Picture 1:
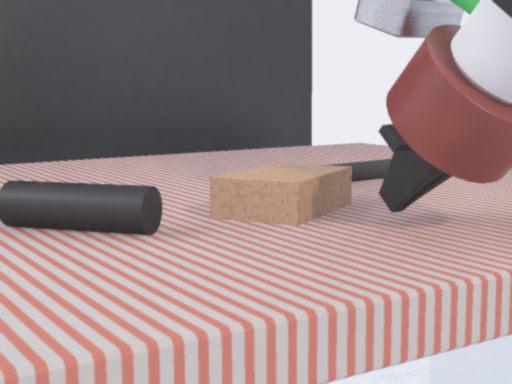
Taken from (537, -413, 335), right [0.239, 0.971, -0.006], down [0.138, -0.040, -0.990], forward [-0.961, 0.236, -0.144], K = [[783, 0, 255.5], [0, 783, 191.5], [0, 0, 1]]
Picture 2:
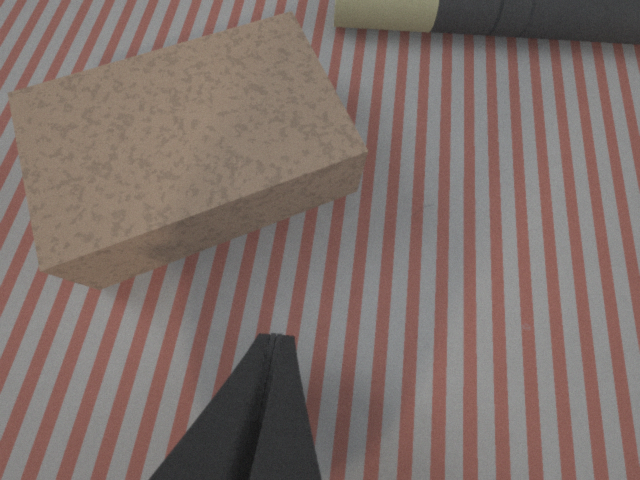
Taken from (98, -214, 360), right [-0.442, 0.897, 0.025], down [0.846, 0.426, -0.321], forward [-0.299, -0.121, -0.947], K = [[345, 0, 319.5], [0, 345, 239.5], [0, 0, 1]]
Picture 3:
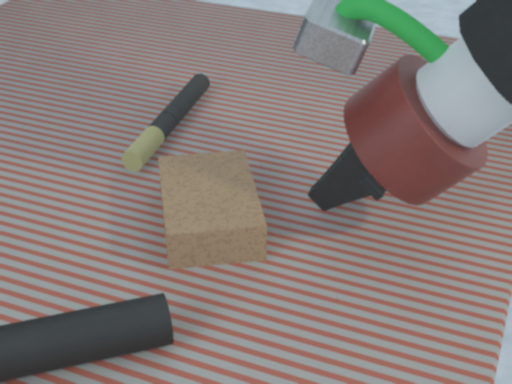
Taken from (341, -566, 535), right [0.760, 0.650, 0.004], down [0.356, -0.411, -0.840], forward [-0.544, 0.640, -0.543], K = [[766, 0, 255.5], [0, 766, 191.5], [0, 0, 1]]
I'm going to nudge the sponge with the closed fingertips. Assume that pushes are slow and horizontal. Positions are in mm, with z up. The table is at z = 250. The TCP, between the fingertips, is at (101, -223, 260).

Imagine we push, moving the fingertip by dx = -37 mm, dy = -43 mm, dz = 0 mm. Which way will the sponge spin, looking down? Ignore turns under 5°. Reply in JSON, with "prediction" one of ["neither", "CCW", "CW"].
{"prediction": "neither"}

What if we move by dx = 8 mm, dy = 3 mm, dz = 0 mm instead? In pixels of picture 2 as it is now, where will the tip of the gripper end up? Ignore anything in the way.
(273, 390)

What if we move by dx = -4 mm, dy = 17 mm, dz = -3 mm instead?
(337, 369)
